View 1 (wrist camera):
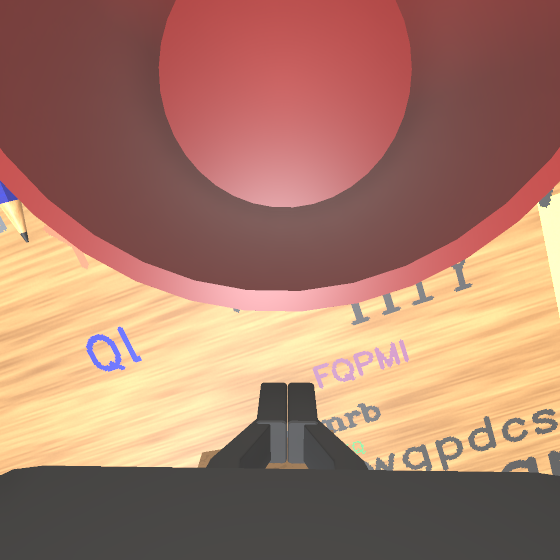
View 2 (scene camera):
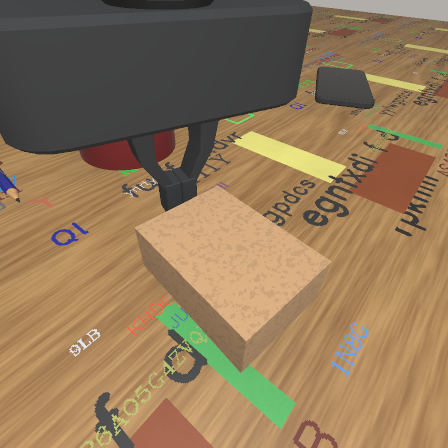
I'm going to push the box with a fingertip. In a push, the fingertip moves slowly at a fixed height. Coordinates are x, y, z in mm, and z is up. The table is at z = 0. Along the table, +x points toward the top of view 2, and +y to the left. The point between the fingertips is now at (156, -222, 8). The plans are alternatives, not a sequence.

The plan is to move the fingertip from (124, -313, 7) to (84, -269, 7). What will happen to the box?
It slides, and turns clockwise by about 35° (seen from above).

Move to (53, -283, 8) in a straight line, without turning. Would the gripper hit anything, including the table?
Yes

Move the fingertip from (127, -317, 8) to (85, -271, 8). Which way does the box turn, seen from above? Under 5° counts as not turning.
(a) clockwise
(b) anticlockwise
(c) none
a

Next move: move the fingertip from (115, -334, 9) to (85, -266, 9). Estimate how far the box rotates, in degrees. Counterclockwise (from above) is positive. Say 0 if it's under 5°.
-35

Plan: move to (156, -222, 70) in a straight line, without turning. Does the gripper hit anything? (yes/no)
no

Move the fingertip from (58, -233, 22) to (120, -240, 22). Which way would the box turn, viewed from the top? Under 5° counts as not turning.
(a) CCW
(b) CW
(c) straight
b

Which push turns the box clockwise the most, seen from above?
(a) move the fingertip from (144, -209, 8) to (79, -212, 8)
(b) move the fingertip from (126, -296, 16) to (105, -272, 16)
(b)

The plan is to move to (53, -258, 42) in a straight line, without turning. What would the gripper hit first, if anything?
The box
